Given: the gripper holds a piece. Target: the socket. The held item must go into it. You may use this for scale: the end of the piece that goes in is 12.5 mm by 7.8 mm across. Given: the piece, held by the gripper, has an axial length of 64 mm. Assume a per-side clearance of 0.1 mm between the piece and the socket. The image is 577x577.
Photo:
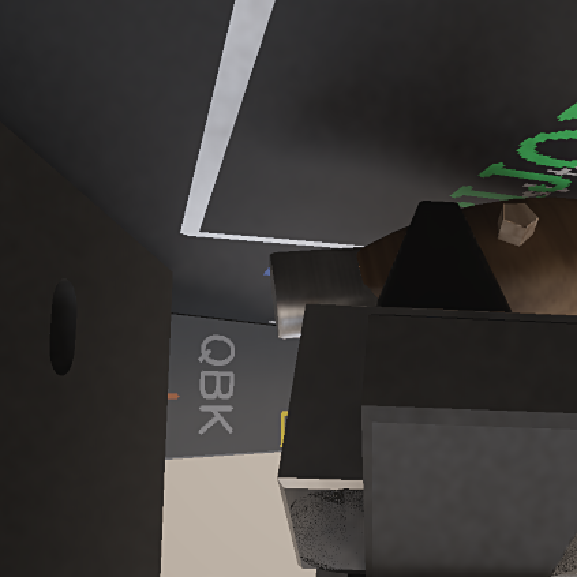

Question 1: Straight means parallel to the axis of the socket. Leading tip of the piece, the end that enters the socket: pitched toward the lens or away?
Toward the lens
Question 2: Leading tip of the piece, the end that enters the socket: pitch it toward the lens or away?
Away
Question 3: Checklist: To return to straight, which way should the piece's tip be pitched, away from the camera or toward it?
The tip should be pitched 9° away from the camera.
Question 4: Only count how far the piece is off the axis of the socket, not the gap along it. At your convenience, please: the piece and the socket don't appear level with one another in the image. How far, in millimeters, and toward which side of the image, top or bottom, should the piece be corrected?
Toward the bottom, 4.1 mm
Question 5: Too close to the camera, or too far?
Too close.
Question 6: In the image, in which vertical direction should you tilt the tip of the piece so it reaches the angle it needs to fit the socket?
Up
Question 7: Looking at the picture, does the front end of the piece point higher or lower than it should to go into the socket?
lower
